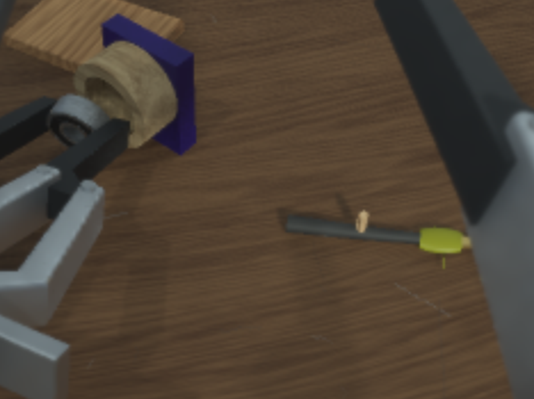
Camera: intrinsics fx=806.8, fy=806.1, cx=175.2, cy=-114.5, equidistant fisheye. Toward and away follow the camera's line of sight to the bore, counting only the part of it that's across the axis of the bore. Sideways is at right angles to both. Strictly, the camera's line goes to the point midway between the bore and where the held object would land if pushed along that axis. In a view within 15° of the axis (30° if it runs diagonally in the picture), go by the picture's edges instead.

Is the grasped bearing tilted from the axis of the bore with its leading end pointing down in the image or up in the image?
Up
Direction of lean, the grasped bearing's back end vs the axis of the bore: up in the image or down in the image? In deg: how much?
Down, 17 degrees
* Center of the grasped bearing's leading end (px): [85, 117]
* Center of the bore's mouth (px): [108, 106]
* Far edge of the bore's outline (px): [96, 115]
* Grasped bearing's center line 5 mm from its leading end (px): [78, 127]
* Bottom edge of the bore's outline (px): [129, 133]
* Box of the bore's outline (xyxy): [85, 78, 133, 134]
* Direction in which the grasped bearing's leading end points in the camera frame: [0.40, -0.53, 0.74]
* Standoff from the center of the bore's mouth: 6.9 mm
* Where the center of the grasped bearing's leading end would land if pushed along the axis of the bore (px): [99, 107]
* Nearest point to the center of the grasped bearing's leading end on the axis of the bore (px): [94, 117]
